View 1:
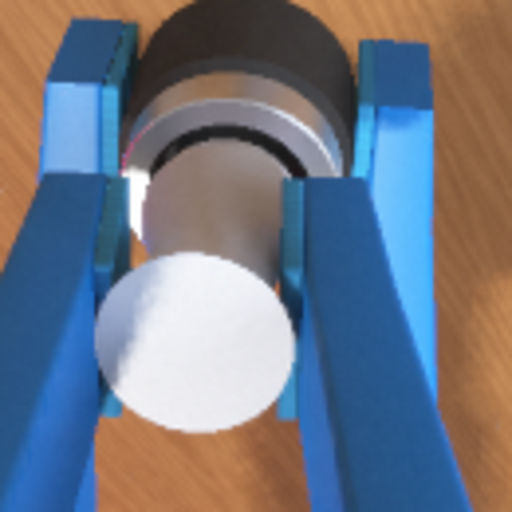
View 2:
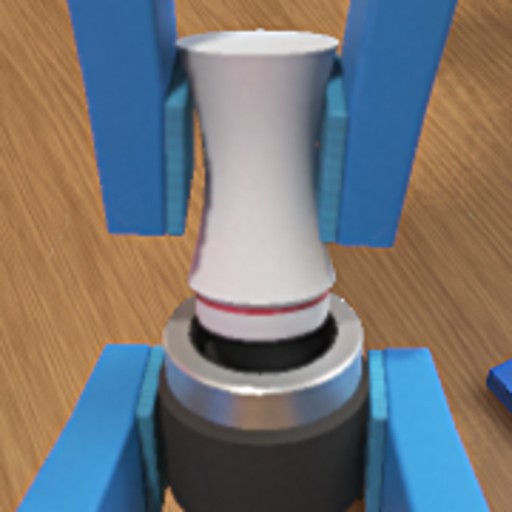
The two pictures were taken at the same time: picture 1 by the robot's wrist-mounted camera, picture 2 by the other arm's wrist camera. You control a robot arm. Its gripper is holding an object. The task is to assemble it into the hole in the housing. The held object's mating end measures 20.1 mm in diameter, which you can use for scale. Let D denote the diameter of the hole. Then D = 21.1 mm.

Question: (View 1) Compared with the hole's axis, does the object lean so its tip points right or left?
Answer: Right
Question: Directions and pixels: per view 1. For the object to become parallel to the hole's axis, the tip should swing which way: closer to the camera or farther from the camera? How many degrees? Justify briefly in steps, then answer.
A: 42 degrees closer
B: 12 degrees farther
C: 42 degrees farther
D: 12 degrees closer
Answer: If it were straight, the object would be seen about 35° from end-on
It's seen about 23° from end-on
Its back end leans 35 - 23 = 12° closer to the camera, so its tip points farther from the camera
Answer: D
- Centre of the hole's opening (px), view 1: (229, 195)
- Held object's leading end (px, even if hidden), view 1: (227, 205)
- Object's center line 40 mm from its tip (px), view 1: (194, 344)
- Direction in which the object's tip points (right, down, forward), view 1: [0.06, -0.38, 0.92]
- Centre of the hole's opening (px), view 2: (263, 329)
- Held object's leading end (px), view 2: (262, 315)
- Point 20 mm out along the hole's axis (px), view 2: (261, 214)
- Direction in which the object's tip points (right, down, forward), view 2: [0.00, 0.90, 0.43]
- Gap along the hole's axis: 2.6 mm
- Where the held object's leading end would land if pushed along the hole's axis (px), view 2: (262, 328)
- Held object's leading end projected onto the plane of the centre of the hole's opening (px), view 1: (228, 195)
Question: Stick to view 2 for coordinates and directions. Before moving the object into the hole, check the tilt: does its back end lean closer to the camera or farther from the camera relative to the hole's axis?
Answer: Farther
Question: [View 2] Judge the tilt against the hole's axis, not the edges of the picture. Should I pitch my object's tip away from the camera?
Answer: Yes.
